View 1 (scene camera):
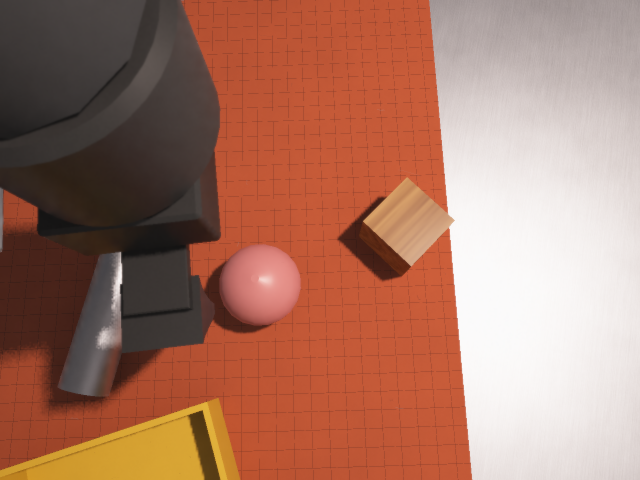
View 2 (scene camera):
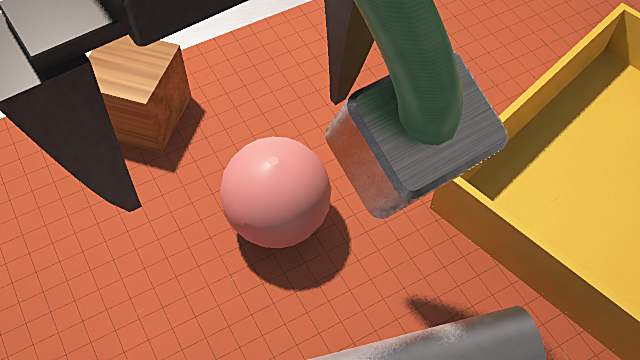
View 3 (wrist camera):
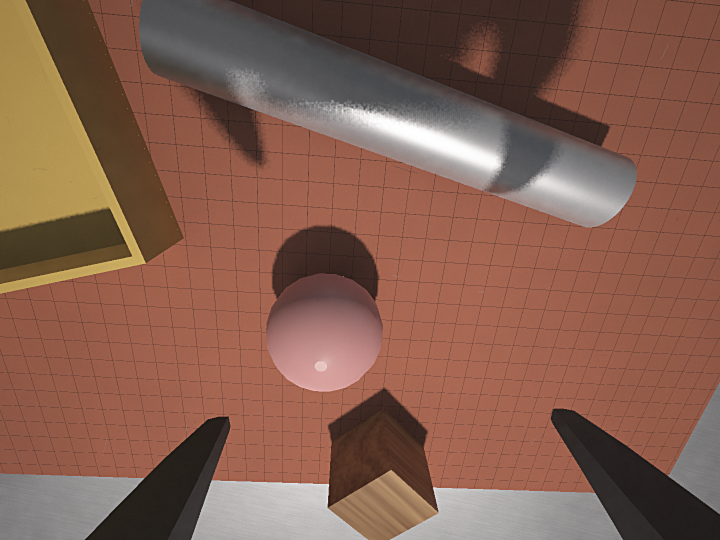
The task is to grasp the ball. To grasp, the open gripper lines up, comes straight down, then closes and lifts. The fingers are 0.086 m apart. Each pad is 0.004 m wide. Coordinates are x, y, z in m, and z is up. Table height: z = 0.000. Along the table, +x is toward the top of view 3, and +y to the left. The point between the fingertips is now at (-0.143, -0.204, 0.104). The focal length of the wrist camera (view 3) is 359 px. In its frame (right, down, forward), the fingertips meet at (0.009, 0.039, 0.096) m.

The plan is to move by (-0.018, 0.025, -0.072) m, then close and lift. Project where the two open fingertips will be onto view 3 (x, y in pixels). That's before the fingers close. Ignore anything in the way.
(228, 334) and (412, 331)

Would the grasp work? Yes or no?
Yes

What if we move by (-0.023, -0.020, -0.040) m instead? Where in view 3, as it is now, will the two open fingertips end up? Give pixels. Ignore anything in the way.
(321, 388) and (537, 383)

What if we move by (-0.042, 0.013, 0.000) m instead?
(206, 528) and (484, 520)

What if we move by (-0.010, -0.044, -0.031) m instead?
(384, 374) and (621, 369)

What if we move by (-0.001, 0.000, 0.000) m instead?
(230, 424) and (550, 416)

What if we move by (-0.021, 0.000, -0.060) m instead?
(278, 354) and (472, 350)

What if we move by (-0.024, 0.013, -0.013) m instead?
(212, 447) and (477, 441)

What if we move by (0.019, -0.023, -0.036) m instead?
(323, 295) and (573, 291)

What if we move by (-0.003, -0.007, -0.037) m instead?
(282, 350) and (517, 346)
